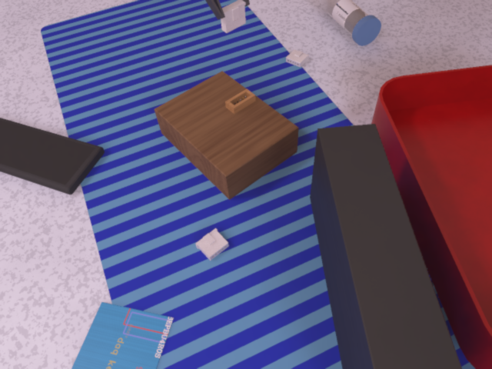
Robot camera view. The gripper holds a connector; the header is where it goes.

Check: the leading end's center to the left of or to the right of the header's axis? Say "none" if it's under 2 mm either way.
none
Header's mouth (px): (240, 98)
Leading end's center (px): (234, 26)
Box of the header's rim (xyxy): [229, 91, 250, 105]
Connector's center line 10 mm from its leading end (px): (232, 14)
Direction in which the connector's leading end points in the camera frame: [0.06, 0.60, 0.80]
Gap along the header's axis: 68.4 mm
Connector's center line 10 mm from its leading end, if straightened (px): (232, 14)
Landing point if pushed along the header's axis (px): (240, 98)
